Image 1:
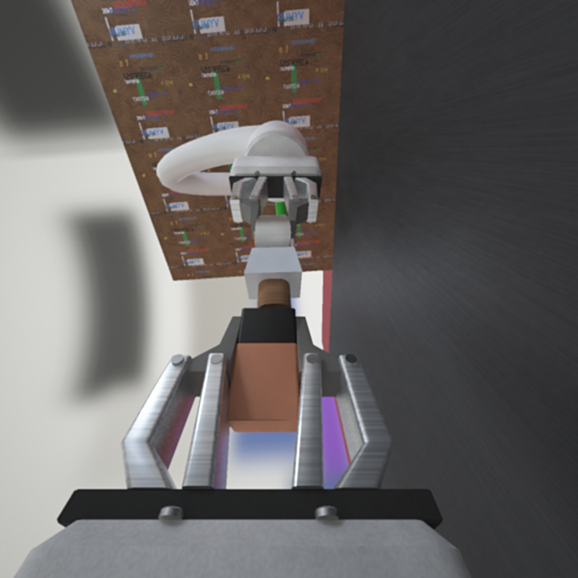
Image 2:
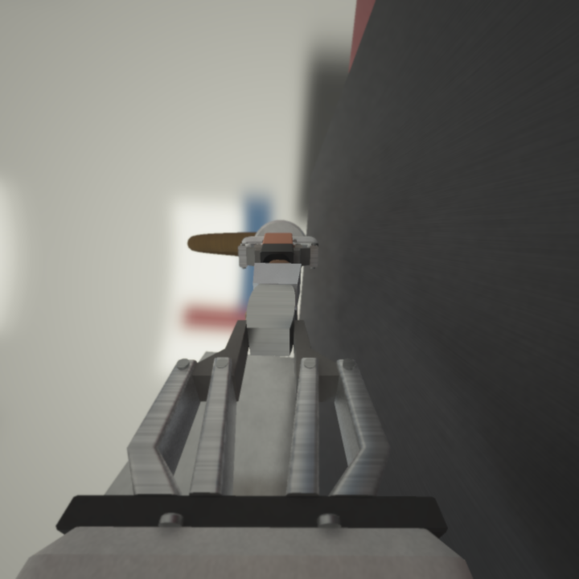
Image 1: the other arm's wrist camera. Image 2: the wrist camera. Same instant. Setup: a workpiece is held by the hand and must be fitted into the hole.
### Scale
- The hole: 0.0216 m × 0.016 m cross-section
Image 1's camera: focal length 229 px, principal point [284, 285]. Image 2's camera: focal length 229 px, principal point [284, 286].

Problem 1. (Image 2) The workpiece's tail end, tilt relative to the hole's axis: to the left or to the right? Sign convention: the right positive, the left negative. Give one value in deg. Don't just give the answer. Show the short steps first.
Leading end at [279, 267]
50 mm back along its center line: [274, 303]
If it were straight, that would be at [277, 303]
The difference has a component of 3.2 px to the left
At about 1.66 px/mm, that's 3.2 / 1.66 = 1.9 mm
Its tail end leans asin(1.9 / 50) = 2° that way, so its leading end points to the right
So: -2

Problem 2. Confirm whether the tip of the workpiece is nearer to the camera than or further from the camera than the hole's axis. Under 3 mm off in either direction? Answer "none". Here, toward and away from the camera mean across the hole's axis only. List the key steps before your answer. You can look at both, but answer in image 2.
Image 2: leading end at [279, 267], hole at [277, 264]
Image 1: leading end at [274, 310], hole at [269, 319]
Let g be the gap along the axis, d the offset away from image 2's camera, and s the offset to the right in image 2
s ≈ 2.2 mm
In image 2 it looks 2.4 mm out along the axis: 0.42 g + 0.91 d - 0.01 s = 2.4
In image 1 it looks 5.1 mm out along the axis: 0.83 g + 0.55 d + 0.08 s = 5.1
Solving: g = 6.0 mm, d = -0.1 mm
So: none

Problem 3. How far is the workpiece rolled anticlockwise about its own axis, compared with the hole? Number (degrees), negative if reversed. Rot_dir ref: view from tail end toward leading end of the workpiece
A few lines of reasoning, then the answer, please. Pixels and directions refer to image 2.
Across its leading end, its midline runs from [268, 267] to [290, 267]
Matched to the hole, that would run from [268, 267] to [290, 267]
So it's rolled about 0°
So: 0

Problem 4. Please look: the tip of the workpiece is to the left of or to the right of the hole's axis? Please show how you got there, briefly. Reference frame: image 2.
Leading end at [279, 267], hole at [277, 264]
Gap along the axis ≈ 6.1 mm
Pushed straight in, it lands at [279, 264]
Its miss has a component of 2.7 px to the right
Scale that way ≈ 1.23 px/mm
Offset = 2.7 / 1.23 = 2.2 mm
So: Right

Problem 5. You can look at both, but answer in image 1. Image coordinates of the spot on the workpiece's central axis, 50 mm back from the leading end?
[273, 252]

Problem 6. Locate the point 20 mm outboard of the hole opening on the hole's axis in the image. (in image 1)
[271, 291]

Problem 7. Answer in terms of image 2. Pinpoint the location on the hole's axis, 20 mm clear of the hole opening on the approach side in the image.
[276, 275]

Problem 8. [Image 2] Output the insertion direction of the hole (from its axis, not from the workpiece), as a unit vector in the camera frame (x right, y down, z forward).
[0.00, -0.51, 0.86]

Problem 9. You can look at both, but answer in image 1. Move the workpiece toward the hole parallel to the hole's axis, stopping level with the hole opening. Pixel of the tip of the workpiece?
[273, 319]
